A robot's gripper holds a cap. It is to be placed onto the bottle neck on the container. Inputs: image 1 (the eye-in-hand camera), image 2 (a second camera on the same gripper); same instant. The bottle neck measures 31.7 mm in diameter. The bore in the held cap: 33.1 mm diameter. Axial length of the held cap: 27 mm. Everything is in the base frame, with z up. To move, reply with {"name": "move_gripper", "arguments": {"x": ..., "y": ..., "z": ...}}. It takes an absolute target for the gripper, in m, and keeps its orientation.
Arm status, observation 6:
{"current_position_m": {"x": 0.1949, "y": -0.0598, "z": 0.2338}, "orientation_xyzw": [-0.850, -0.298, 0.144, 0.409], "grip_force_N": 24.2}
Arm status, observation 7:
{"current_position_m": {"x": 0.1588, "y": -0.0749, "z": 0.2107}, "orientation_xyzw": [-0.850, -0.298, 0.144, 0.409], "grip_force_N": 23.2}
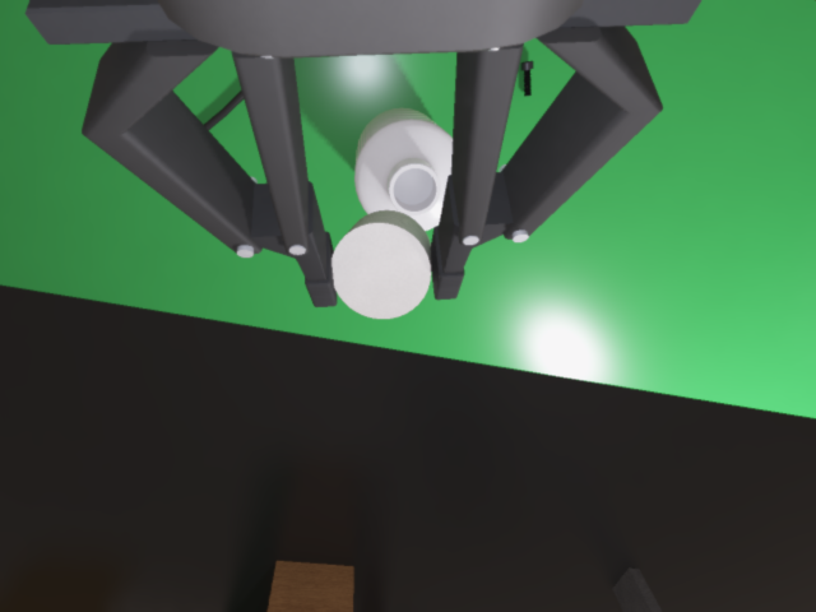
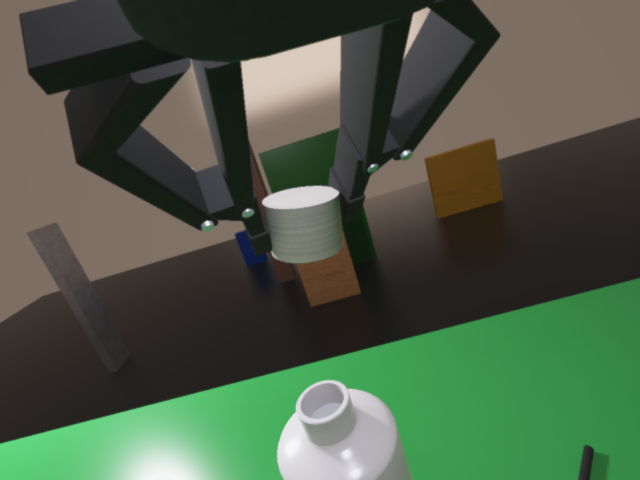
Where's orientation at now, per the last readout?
[-0.850, -0.298, 0.144, 0.409]
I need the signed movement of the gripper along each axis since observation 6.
{"x": -0.0361, "y": -0.0151, "z": -0.0231}
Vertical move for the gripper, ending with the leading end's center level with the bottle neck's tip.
{"name": "move_gripper", "arguments": {"x": 0.1588, "y": -0.0749, "z": 0.1235}}
